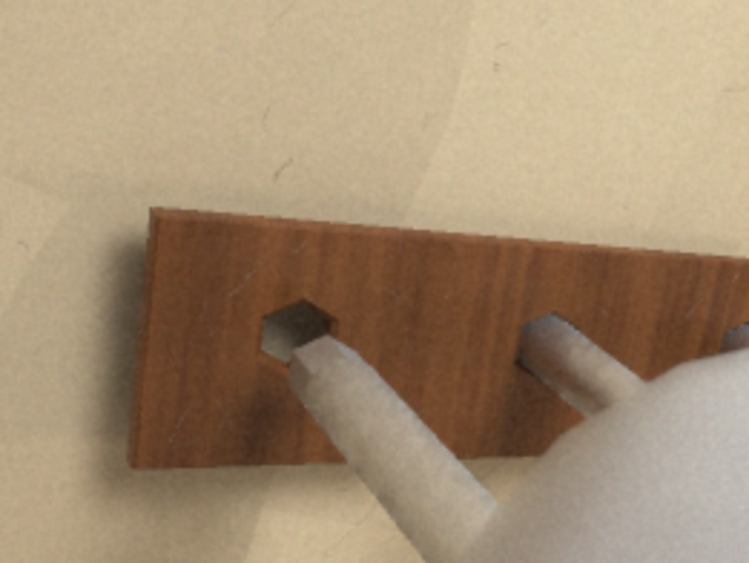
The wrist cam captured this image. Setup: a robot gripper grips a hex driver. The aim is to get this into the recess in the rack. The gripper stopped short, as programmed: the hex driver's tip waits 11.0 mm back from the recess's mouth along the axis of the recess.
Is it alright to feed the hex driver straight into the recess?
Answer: Yes. It's lined up and straight, so slide it straight in.
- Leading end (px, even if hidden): [321, 366]
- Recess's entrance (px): [298, 339]
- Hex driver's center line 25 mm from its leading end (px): [381, 437]
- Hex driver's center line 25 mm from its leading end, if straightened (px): [382, 438]
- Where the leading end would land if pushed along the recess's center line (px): [297, 339]
